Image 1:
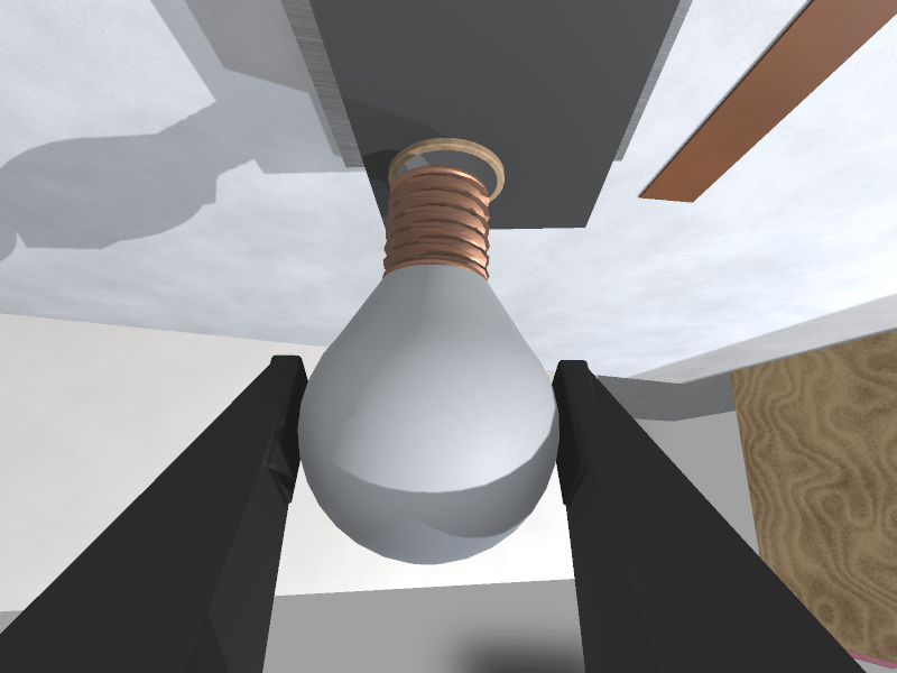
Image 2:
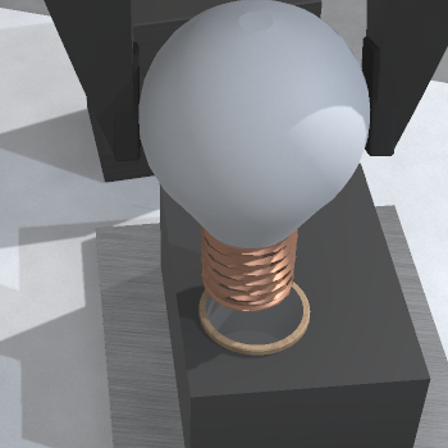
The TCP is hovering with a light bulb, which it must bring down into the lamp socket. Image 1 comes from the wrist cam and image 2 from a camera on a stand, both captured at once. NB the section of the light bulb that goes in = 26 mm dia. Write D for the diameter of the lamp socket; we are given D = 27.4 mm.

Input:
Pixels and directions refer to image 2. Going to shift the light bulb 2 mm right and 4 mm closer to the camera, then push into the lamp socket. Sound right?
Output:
Yes. It's already straight, so go ahead.
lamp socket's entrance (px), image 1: (446, 183)
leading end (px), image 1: (439, 194)
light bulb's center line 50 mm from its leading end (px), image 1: (431, 386)
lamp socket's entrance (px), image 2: (254, 307)
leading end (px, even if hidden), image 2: (247, 280)
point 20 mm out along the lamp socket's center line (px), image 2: (257, 258)
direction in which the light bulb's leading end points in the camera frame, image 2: [0.07, 0.69, 0.73]
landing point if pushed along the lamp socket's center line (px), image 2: (246, 295)
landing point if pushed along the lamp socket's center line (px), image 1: (439, 172)
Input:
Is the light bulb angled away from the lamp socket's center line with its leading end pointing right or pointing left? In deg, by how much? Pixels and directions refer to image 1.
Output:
right, 1.2°
